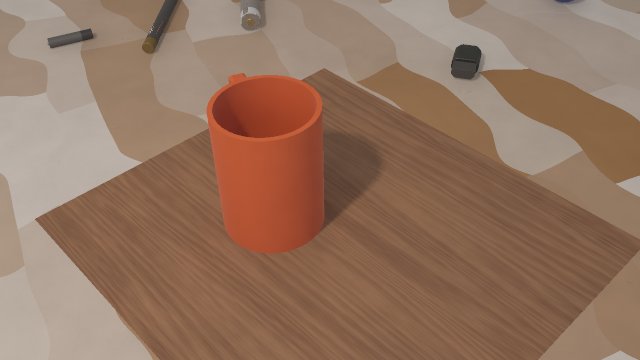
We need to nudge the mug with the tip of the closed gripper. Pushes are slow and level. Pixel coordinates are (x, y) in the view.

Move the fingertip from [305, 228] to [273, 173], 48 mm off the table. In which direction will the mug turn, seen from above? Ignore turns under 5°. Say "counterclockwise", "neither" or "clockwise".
neither
